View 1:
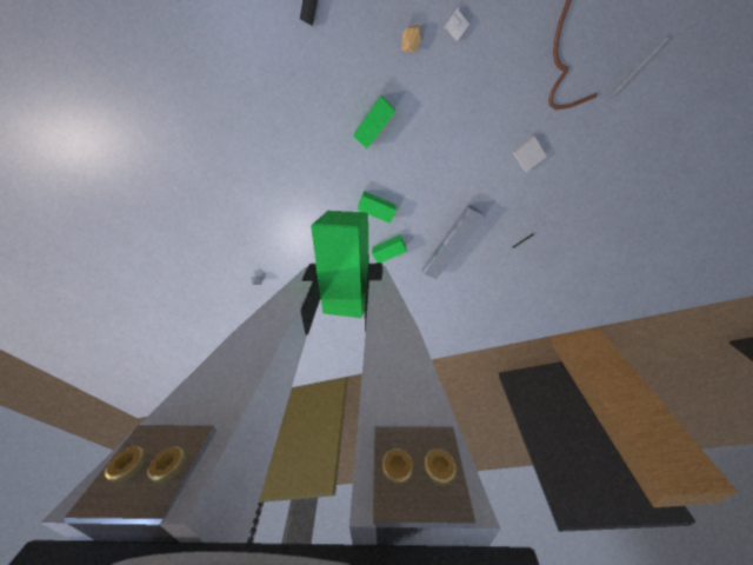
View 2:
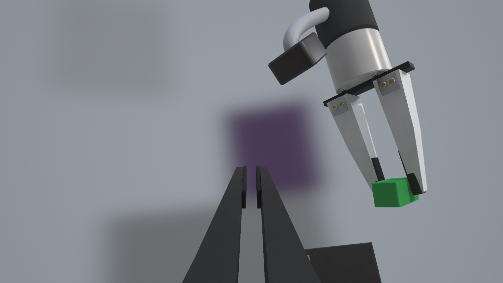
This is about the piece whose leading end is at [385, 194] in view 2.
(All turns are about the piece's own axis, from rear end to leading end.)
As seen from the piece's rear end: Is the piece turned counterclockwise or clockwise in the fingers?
counterclockwise
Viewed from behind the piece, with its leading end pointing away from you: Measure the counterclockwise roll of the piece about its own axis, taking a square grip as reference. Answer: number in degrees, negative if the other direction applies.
9.4
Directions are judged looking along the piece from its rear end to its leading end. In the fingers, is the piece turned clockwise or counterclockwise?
counterclockwise
